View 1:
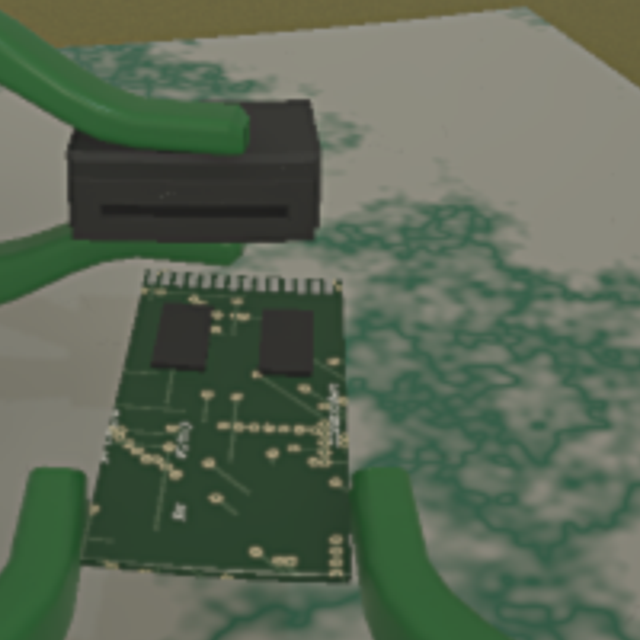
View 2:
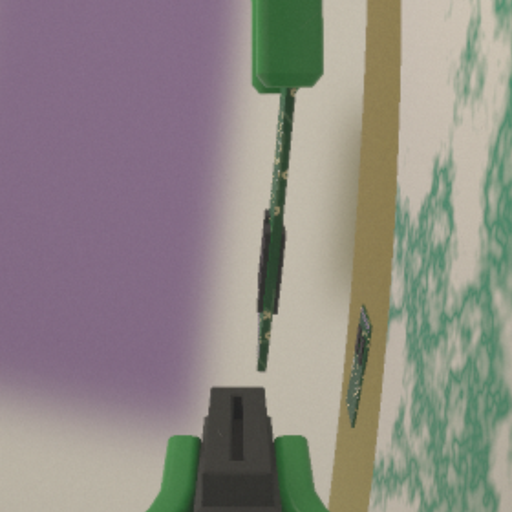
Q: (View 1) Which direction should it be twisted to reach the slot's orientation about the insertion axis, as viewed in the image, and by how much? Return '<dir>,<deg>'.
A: counterclockwise,2
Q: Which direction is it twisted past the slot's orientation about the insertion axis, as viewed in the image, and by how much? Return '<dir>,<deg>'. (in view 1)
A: clockwise,2
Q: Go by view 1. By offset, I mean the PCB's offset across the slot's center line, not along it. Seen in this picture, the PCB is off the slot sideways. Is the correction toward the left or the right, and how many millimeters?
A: Toward the left, 7.8 mm
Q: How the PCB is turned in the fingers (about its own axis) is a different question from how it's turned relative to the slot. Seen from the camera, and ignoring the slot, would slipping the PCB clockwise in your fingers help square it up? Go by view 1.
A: No
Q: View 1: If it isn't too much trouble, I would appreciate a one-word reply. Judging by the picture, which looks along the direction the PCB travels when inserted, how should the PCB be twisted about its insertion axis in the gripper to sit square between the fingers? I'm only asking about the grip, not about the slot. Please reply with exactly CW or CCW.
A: CCW
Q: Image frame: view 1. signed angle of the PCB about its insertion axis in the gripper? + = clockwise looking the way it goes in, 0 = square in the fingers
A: +2°
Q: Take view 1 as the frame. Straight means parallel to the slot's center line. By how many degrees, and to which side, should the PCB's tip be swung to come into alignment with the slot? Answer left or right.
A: 4 degrees, left
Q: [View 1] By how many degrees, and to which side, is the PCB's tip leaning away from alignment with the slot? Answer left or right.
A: 4 degrees, right
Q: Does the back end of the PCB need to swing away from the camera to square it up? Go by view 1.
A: No
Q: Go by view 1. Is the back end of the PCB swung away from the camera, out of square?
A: Yes
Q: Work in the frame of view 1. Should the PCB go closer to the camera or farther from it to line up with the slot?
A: Closer
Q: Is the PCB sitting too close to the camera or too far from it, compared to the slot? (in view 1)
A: Too far
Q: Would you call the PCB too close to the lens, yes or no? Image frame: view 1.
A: No
